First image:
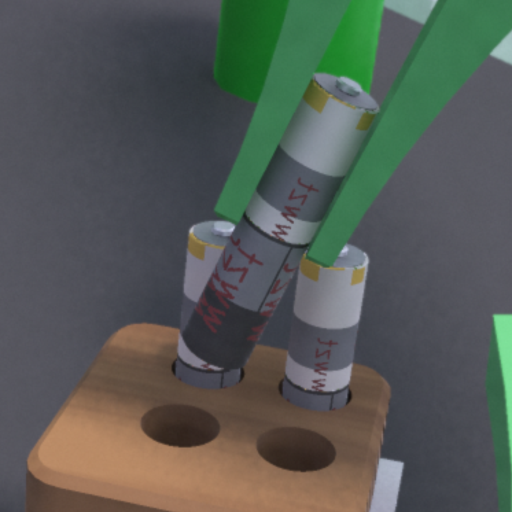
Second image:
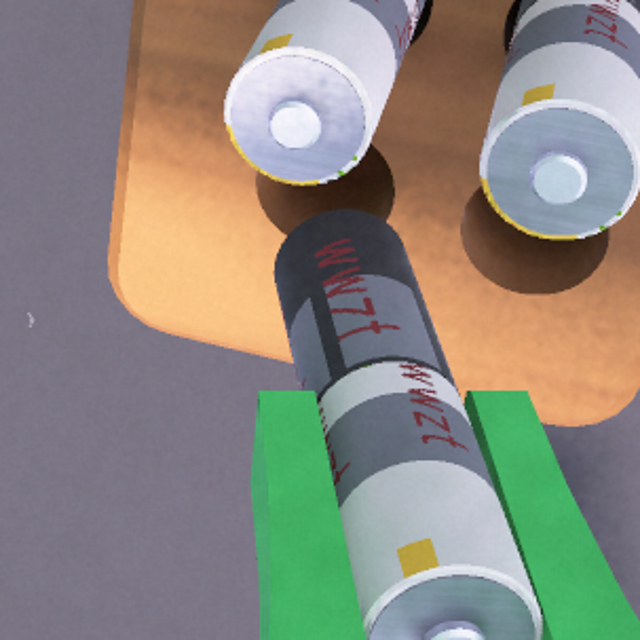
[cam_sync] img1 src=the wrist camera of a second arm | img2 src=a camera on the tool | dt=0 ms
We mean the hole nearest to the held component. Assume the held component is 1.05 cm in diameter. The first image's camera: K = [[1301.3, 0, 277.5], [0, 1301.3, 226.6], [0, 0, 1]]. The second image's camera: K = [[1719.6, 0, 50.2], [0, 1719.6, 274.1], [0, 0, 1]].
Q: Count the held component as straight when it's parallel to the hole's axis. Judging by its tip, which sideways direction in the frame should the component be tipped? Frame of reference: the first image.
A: Right
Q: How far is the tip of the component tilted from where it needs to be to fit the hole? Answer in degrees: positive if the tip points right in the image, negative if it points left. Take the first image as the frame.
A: -18°
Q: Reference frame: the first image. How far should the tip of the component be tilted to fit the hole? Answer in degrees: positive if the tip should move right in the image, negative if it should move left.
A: +18°
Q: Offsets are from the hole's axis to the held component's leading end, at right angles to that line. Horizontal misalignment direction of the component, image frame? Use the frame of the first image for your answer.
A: right
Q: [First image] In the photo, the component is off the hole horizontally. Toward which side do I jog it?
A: The left side
